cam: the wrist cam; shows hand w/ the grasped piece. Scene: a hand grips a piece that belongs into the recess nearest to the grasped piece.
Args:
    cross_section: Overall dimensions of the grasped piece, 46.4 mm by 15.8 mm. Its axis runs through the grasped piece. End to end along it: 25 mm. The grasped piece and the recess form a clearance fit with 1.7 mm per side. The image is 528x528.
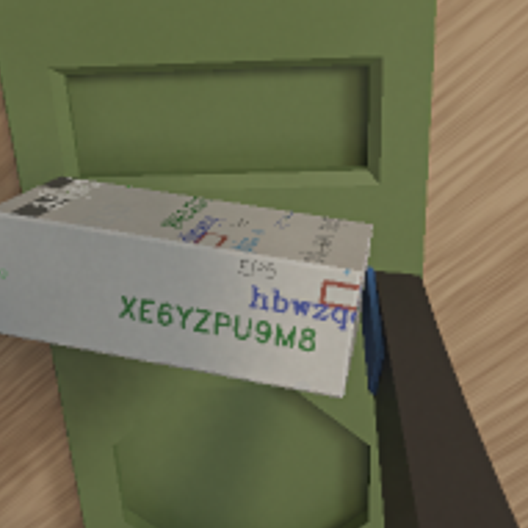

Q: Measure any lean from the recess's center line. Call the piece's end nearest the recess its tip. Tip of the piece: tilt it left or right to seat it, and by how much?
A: Left by 11°
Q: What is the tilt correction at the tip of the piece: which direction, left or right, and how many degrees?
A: Left, 11°
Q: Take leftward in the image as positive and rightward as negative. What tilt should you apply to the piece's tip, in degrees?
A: 11°
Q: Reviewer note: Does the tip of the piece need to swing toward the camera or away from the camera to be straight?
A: The tip needs to swing 17° toward the camera.
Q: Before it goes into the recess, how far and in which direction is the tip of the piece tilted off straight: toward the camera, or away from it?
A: 17° away from the camera
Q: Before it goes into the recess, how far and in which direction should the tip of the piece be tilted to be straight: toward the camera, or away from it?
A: 17° toward the camera
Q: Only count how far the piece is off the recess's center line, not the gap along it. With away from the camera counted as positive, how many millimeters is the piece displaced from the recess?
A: 8 mm
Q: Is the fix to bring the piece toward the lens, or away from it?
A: Toward the lens, 8 mm.
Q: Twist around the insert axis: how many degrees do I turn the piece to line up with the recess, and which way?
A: 7°, counterclockwise
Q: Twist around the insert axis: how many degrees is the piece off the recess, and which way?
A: 7°, clockwise
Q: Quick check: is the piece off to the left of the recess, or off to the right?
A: It's off to the right.
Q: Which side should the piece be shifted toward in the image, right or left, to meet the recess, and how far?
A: Left, 1 mm
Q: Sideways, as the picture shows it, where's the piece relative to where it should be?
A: Too far right
